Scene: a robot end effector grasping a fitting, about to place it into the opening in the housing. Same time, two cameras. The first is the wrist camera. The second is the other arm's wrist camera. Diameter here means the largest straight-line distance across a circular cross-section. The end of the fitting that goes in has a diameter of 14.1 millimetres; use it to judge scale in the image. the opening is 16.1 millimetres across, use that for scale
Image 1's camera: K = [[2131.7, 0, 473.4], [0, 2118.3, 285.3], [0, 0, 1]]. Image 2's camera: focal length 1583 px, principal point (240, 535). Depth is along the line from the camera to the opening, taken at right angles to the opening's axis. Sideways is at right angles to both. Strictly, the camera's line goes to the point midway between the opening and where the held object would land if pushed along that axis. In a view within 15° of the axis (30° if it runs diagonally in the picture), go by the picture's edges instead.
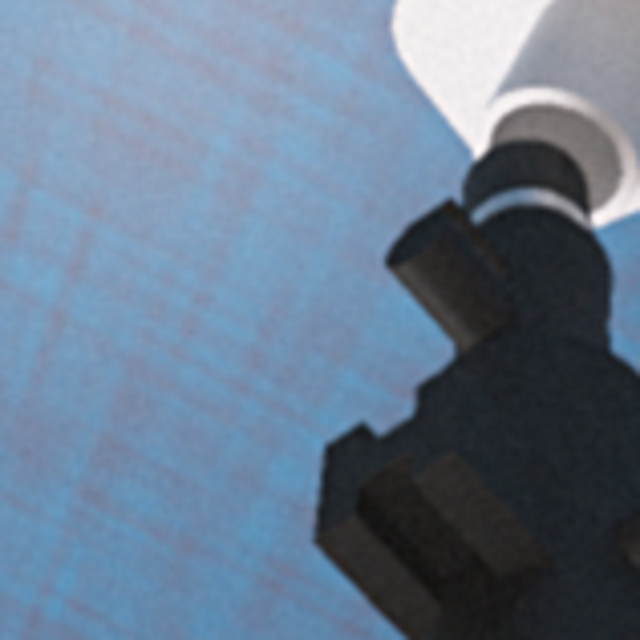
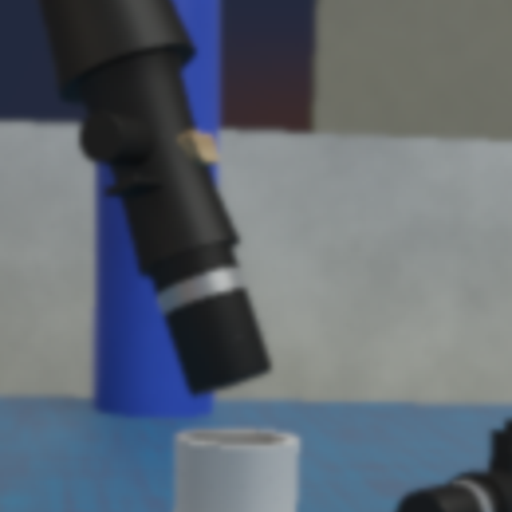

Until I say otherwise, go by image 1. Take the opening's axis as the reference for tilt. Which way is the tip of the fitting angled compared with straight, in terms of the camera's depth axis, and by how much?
Away from the camera, 19°

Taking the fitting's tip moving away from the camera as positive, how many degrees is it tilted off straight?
19°

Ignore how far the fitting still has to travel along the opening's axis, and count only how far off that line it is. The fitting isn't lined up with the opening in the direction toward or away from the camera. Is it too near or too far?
Too near

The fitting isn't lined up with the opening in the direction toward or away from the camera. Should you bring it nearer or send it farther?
Farther

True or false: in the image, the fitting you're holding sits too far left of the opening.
True

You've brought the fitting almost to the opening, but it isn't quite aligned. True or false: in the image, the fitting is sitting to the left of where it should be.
True

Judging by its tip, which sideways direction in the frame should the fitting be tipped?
Right

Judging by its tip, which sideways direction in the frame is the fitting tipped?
Left

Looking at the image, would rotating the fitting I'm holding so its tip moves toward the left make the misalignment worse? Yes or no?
Yes
